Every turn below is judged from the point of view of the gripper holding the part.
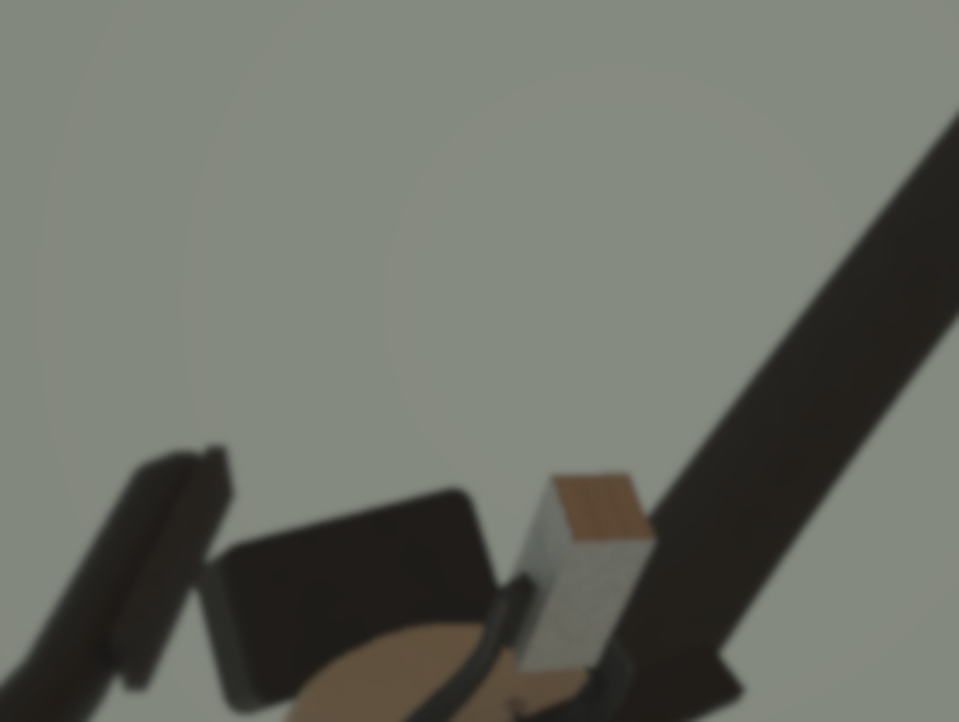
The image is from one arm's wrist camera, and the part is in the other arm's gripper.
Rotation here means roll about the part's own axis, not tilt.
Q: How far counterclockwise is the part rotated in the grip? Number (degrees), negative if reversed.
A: 17
